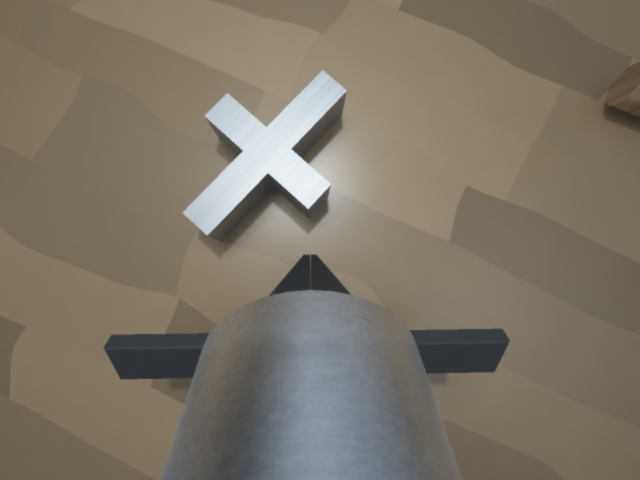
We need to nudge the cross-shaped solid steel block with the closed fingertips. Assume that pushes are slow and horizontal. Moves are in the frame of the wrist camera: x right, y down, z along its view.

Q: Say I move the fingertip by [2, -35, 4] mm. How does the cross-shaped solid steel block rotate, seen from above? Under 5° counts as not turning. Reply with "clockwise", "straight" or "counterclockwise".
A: counterclockwise
